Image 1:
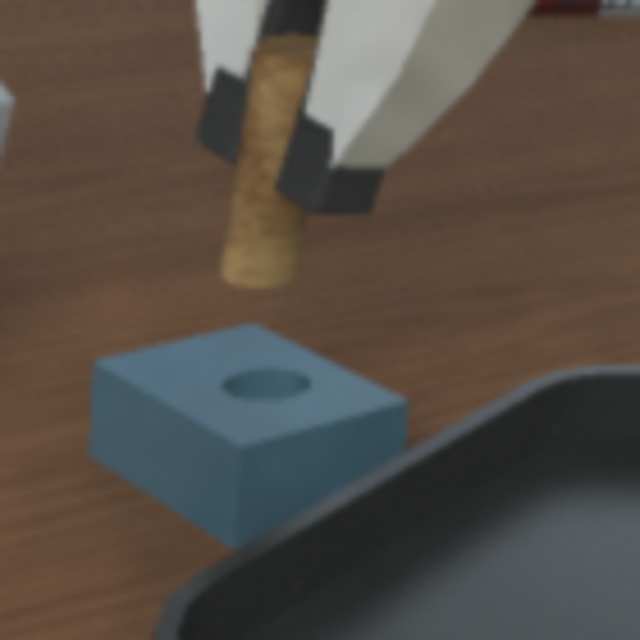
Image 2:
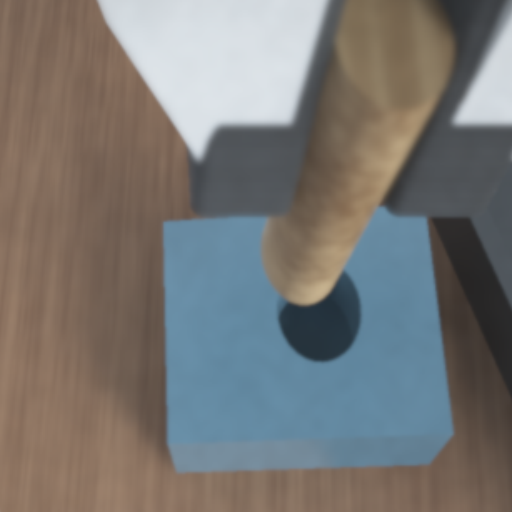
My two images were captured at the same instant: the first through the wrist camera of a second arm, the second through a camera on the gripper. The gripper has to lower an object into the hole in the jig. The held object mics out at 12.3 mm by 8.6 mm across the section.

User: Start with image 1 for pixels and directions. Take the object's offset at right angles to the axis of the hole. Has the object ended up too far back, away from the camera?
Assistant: Yes

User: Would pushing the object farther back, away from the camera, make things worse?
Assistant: Yes

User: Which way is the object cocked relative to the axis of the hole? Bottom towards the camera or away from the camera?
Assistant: Away

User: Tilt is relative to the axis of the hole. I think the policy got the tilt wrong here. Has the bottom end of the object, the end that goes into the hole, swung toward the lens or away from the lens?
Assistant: away

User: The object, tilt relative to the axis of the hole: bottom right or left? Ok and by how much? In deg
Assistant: 5° left

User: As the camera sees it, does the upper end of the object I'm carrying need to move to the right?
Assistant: No
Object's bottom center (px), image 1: (259, 272)
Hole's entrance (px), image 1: (267, 384)
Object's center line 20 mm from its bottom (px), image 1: (280, 143)
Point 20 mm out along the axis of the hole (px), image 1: (275, 251)
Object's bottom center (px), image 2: (300, 252)
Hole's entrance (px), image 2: (318, 309)
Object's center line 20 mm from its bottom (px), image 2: (345, 148)
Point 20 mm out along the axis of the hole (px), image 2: (333, 232)
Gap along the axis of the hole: 15.9 mm
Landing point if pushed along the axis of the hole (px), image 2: (292, 310)
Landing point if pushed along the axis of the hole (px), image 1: (252, 376)
